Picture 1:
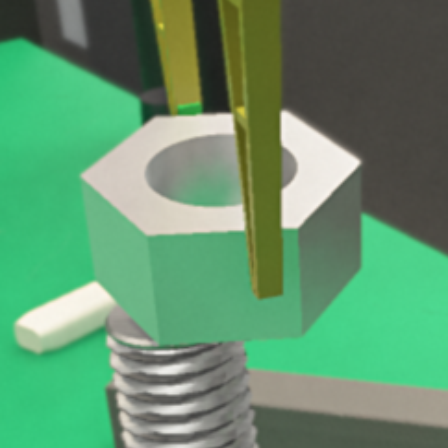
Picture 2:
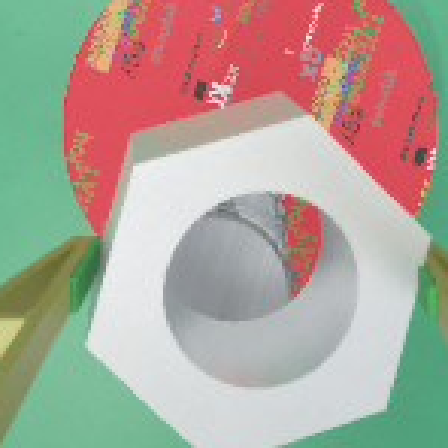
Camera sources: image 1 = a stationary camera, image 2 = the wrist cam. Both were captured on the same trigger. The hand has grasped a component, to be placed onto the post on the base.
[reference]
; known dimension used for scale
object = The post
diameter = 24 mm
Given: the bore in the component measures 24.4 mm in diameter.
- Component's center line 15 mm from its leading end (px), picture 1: (223, 198)
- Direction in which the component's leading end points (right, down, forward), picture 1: [0.00, 0.80, 0.60]
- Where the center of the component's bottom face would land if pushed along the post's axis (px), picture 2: (240, 225)
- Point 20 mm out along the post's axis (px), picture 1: (156, 201)
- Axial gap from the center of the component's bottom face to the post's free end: 6.1 mm
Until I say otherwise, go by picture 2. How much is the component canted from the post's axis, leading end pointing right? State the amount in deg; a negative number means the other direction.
-9
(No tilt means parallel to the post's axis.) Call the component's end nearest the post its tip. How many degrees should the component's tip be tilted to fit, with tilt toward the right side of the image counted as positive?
9°
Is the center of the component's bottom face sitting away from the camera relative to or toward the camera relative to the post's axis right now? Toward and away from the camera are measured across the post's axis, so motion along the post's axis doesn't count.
Toward
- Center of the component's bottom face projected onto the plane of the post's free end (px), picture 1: (233, 309)
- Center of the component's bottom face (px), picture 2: (239, 238)
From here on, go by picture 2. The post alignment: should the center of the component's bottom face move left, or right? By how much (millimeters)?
Left, 2.9 mm
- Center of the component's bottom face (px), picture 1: (230, 276)
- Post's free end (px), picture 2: (215, 289)
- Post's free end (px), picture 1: (172, 311)
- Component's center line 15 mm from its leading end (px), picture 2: (255, 274)
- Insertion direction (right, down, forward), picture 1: [0.06, 0.88, 0.47]
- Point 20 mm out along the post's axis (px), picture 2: (207, 346)
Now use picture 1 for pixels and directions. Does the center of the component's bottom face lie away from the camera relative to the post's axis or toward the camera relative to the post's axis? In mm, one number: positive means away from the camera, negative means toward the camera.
-2.0
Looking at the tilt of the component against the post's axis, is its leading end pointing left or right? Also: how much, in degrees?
Left, 2 deg
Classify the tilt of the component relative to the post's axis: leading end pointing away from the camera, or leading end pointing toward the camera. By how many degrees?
Away, 9 deg
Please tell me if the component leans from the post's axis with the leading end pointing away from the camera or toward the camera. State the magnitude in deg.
Away, 9 deg
